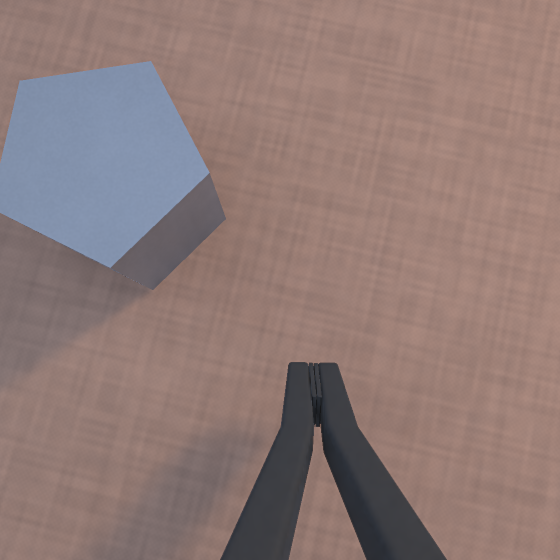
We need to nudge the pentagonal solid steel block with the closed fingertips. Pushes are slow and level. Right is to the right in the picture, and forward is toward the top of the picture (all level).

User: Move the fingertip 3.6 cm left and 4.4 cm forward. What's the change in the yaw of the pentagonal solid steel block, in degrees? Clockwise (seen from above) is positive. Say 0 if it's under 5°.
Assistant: -7
